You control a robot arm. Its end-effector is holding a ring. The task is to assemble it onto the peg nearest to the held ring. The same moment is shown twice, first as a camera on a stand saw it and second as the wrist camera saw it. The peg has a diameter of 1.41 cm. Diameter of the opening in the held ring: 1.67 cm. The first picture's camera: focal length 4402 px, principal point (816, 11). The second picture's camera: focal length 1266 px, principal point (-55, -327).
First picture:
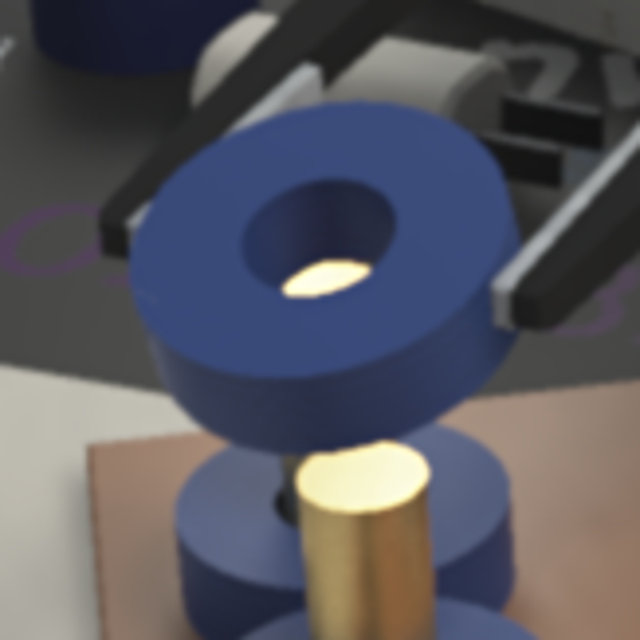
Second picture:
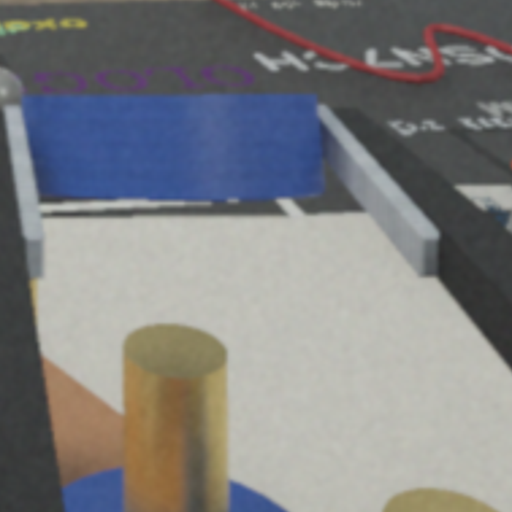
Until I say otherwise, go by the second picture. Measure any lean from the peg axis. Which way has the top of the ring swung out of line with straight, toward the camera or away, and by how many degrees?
Away from the camera, 18°

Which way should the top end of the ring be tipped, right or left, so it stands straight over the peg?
It should be tipped right.

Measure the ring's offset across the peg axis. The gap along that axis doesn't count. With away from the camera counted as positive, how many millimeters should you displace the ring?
-1.6 mm

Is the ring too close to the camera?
No.
